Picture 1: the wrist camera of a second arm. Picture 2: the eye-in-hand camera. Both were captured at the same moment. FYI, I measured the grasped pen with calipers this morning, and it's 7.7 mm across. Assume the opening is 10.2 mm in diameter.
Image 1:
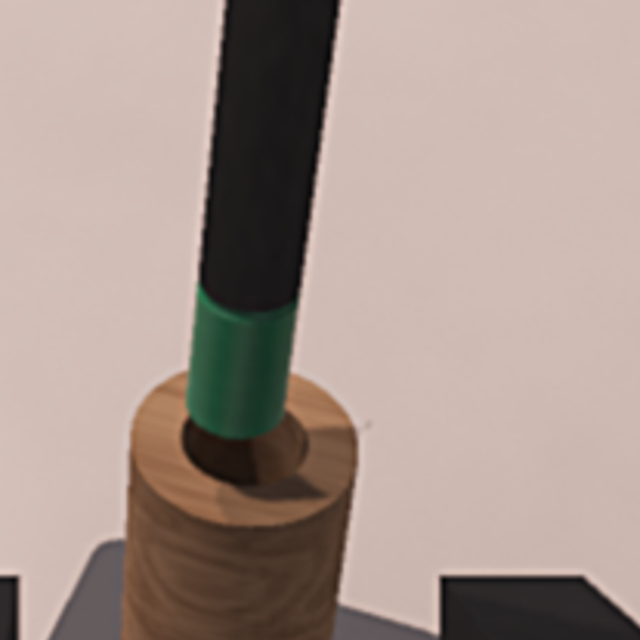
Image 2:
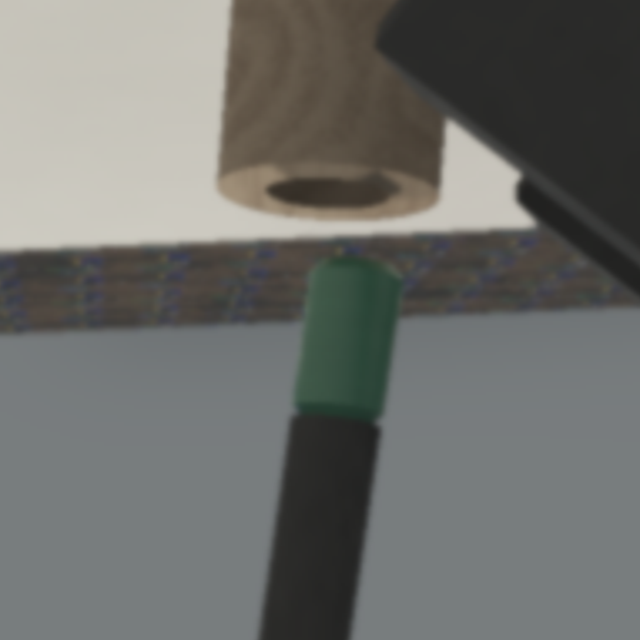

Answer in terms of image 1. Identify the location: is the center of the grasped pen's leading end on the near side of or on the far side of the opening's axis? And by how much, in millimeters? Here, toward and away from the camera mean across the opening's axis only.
2.9 mm to the near side

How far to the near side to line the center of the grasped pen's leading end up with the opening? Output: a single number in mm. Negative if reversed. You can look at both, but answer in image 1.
-2.9

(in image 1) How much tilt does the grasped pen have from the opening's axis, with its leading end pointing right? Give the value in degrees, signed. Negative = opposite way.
-1

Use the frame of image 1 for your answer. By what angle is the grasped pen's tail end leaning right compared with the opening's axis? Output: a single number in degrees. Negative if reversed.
1

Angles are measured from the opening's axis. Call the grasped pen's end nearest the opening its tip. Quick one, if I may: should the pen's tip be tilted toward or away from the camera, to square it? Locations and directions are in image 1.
Away

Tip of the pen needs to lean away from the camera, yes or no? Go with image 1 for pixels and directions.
Yes
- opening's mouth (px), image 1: [244, 439]
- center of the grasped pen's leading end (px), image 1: [234, 414]
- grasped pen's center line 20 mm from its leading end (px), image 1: [259, 199]
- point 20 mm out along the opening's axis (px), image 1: [262, 244]
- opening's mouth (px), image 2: [327, 194]
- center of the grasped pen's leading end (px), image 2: [359, 265]
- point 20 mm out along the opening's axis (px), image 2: [306, 439]
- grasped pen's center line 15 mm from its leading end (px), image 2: [332, 447]
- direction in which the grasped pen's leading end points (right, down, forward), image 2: [0.14, -0.99, -0.05]
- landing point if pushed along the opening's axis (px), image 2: [364, 197]
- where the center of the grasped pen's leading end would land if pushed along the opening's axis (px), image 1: [229, 465]

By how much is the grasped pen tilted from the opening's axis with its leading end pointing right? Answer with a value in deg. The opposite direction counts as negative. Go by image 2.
3
